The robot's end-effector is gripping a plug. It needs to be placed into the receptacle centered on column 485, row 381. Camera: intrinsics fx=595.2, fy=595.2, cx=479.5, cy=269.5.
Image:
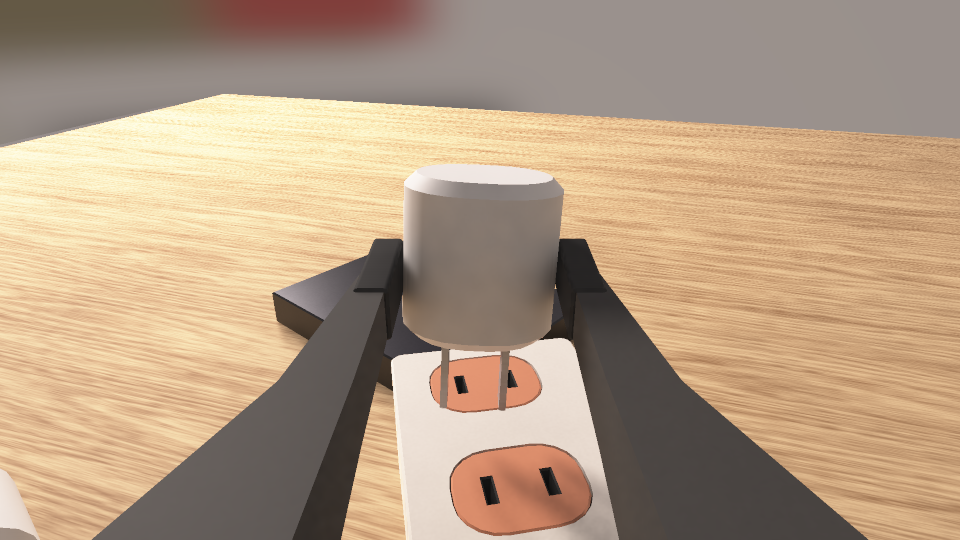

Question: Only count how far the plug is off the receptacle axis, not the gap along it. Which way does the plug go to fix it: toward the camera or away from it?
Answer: Away from the camera, 19.4 mm.
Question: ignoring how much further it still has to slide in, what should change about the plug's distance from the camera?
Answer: make it farther
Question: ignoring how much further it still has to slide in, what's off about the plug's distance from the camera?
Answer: it's too close
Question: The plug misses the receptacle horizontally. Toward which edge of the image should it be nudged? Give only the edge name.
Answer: right
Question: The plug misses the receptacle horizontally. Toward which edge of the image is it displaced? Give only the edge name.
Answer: left
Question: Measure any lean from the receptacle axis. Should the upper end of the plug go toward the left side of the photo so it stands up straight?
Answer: Yes
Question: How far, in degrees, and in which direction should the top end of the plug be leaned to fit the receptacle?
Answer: 2.9° to the left
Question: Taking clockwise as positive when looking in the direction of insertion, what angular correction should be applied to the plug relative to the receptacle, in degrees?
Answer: -11.0°
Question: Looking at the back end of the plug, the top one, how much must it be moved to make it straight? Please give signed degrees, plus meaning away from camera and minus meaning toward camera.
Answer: -7.4°
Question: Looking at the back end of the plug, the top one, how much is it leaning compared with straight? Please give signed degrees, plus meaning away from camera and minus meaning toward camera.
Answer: +7.4°
